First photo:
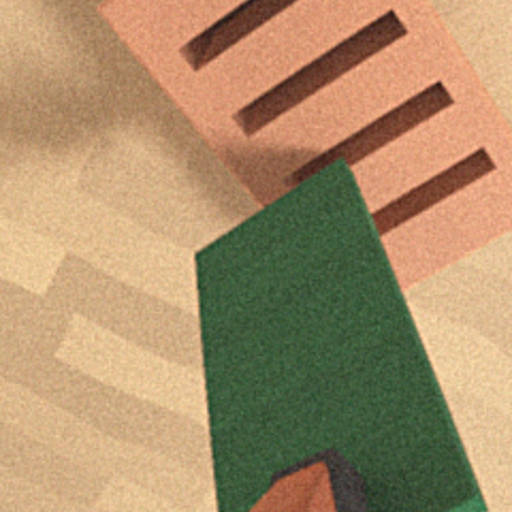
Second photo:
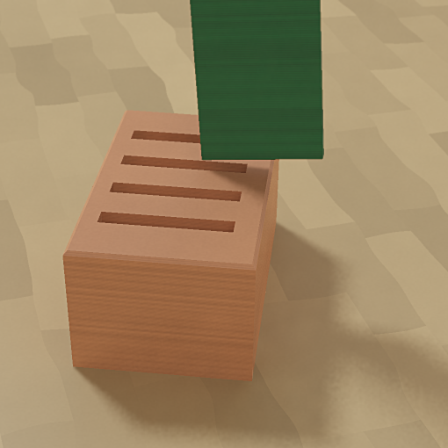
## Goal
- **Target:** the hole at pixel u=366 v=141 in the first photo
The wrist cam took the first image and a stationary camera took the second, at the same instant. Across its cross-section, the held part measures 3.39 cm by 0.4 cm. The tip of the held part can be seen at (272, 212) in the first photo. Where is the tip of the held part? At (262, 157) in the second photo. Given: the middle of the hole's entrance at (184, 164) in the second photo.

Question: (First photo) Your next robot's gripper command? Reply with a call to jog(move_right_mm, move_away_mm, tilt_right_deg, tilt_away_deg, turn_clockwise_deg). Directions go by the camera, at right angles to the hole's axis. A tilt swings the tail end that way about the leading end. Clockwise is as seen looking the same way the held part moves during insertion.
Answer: jog(17.3, -13.6, -10, -5, -2)
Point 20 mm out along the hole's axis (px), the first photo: (371, 187)
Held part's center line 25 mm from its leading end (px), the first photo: (290, 292)
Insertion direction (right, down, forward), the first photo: [0.01, -0.54, 0.84]
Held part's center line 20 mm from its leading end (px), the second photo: (259, 86)
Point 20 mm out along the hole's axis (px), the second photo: (183, 98)
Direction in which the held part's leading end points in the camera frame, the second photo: [0.05, 0.89, 0.45]
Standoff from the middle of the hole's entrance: 3.4 mm
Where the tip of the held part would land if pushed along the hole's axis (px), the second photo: (262, 168)
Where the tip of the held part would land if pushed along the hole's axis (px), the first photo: (273, 204)
